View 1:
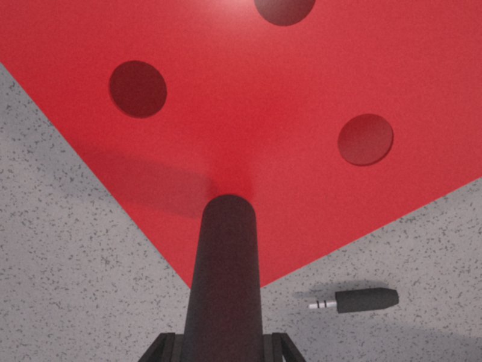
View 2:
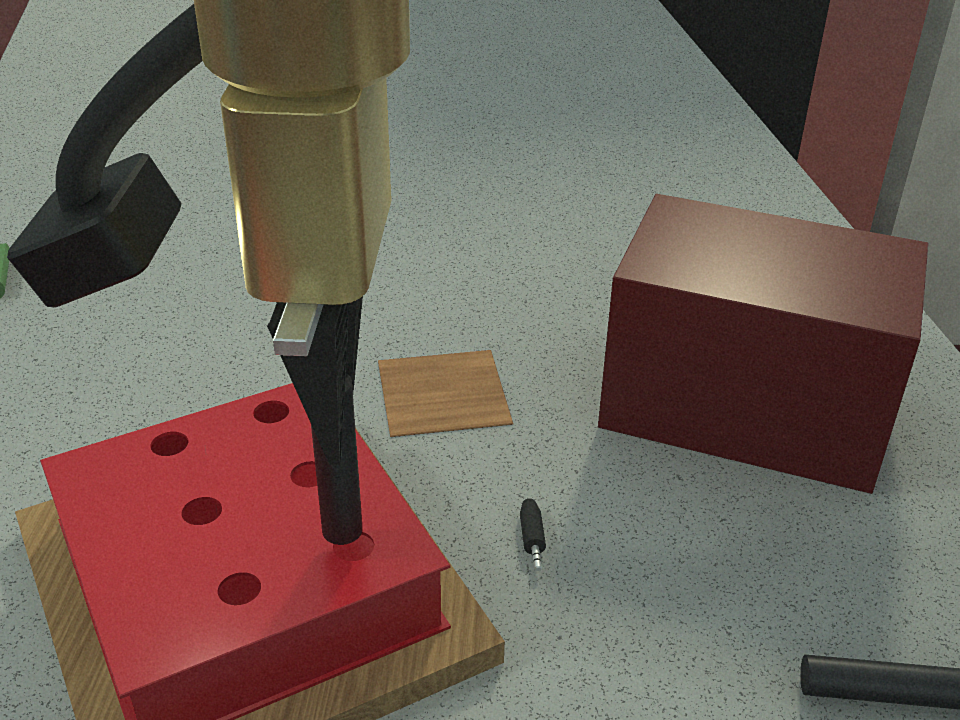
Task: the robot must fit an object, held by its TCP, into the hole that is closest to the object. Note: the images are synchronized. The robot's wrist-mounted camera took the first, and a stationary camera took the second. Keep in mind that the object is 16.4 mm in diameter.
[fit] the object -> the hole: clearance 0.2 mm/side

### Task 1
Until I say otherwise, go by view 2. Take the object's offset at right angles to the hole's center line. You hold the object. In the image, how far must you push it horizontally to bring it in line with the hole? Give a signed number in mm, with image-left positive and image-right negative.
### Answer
-4 mm
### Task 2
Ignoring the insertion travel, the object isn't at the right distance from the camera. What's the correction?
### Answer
Bring it closer to the camera.
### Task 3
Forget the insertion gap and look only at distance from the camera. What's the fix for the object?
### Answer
Move it toward the camera.
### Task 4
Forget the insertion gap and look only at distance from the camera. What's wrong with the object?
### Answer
Too far from the camera.
